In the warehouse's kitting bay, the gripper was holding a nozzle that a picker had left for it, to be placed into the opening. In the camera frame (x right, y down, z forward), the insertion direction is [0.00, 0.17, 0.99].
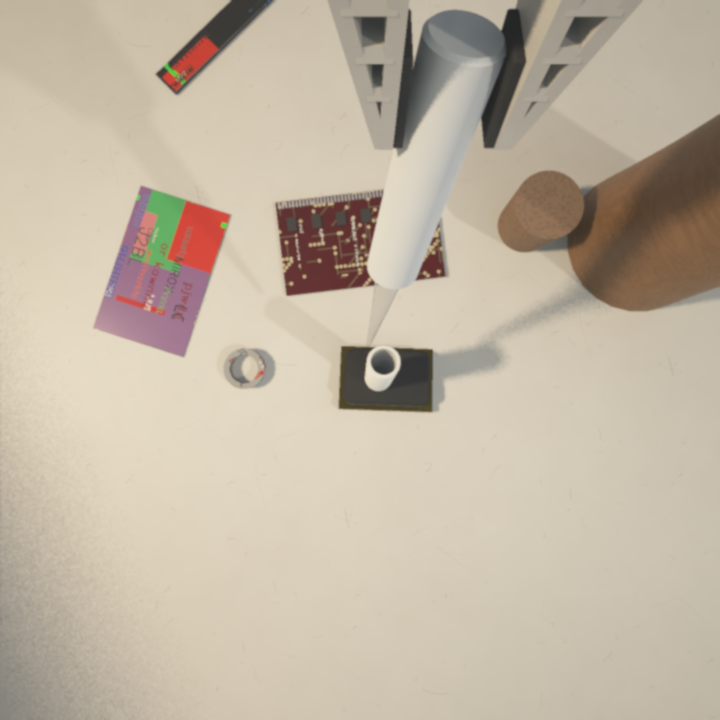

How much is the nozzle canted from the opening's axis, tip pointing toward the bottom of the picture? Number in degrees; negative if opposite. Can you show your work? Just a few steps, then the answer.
Tip at [368, 343]
50 mm back along its center line: [390, 275]
If it were straight, that would be at [372, 314]
The difference has a component of 41.1 px toward the top of the picture
At about 2.95 px/mm, that's 41.1 / 2.95 = 13.9 mm
Its rear end leans asin(13.9 / 50) = 16° that way, so its tip points toward the bottom of the picture
Answer: 16
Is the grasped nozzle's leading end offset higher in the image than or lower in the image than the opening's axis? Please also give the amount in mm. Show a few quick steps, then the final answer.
Tip at [368, 343], opening at [383, 361]
Gap along the axis ≈ 2.7 mm
Pushed straight in, it lands at [368, 345]
Its miss has a component of 16.7 px toward the top of the picture
Scale that way ≈ 2.29 px/mm
Offset = 16.7 / 2.29 = 7.3 mm
Answer: Higher, 7.3 mm
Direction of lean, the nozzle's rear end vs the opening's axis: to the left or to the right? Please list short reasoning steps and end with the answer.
Tip at [368, 343]
50 mm back along its center line: [390, 275]
If it were straight, that would be at [372, 314]
The difference has a component of 18.9 px to the right
At about 3.05 px/mm, that's 18.9 / 3.05 = 6.2 mm
Its rear end leans asin(6.2 / 50) = 7° that way, so its tip points to the left
Answer: Right
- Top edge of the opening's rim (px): [383, 348]
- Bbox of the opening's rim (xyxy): [370, 348, 397, 374]
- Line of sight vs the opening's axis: 9°
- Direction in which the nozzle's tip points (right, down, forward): [-0.13, 0.44, 0.89]
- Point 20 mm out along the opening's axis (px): [386, 353]
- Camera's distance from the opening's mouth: 20.5 cm
